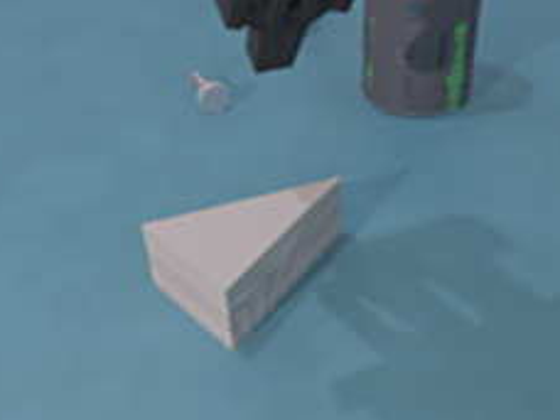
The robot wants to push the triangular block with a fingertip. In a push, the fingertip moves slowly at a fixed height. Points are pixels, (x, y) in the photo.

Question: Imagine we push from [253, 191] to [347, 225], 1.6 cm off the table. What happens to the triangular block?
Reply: It slides, and turns clockwise by about 40° (seen from above).

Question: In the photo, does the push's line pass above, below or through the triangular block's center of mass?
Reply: Above it

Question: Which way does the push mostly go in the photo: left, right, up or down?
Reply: right
